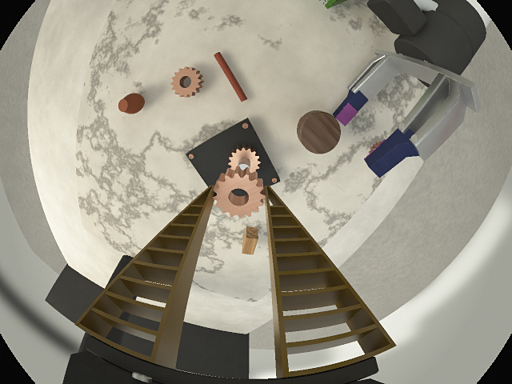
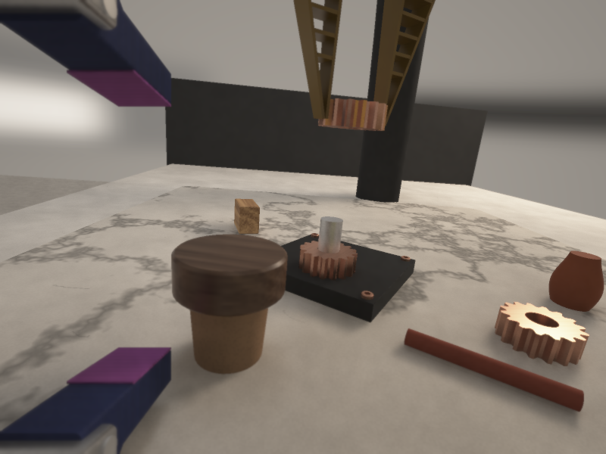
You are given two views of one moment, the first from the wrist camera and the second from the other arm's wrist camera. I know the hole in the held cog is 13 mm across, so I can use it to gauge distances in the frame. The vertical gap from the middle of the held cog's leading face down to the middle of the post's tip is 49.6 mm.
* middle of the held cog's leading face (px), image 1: [239, 188]
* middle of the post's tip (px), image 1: [243, 170]
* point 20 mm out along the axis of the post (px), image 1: [242, 179]
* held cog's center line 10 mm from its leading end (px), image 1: [238, 196]
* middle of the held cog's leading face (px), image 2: [350, 128]
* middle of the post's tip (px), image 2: [331, 219]
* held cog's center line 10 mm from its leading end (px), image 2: [352, 107]
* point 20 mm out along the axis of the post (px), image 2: [335, 184]
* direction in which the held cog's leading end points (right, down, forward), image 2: [-0.08, 0.96, 0.26]
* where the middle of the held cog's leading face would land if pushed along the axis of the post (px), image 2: [339, 222]
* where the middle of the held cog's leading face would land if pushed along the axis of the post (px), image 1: [243, 162]

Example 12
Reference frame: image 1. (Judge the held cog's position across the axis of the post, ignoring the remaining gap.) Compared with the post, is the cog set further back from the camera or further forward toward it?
Further forward

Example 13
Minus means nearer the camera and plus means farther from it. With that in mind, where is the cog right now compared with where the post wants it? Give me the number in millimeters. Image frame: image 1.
-8 mm
